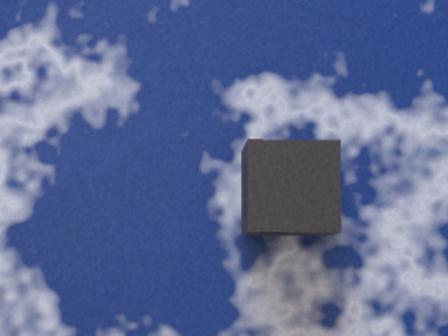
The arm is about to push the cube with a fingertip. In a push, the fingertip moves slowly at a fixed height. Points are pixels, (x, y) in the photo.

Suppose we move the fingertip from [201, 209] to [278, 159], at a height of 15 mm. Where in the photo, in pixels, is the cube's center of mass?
[288, 189]

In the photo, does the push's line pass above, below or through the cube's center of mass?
Above it

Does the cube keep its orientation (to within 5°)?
No.
